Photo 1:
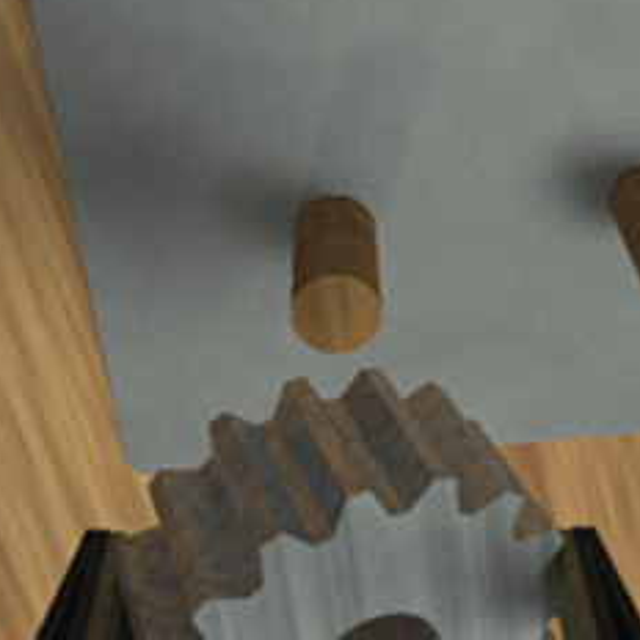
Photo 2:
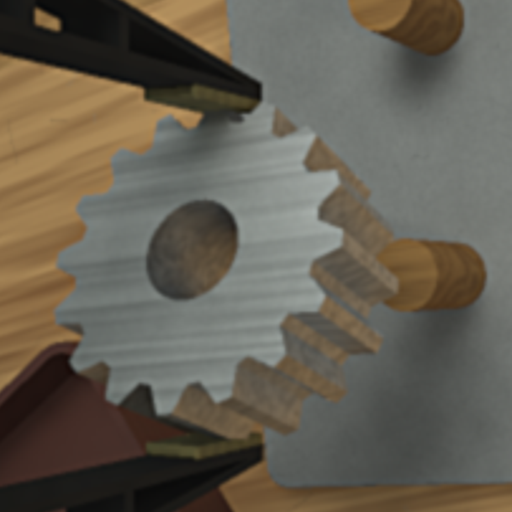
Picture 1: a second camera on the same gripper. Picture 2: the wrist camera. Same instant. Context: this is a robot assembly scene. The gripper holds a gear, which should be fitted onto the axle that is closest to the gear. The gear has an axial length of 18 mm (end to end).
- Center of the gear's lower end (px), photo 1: (312, 544)
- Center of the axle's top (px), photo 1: (336, 315)
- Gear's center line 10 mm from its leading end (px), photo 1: (345, 614)
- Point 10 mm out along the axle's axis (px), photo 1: (337, 356)
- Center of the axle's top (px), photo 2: (404, 275)
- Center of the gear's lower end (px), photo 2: (258, 294)
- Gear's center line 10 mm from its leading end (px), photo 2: (222, 270)
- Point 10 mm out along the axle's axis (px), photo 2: (379, 275)
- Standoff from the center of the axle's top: 45.8 mm
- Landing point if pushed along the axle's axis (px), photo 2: (396, 291)
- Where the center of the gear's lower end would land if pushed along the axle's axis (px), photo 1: (315, 306)

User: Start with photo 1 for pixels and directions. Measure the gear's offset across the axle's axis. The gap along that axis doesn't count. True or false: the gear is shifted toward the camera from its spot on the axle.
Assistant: True

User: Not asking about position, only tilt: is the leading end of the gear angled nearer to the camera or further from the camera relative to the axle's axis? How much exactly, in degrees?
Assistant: 0.6° nearer

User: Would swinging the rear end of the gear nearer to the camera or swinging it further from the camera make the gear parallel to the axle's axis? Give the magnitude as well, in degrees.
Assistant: 0.6° nearer
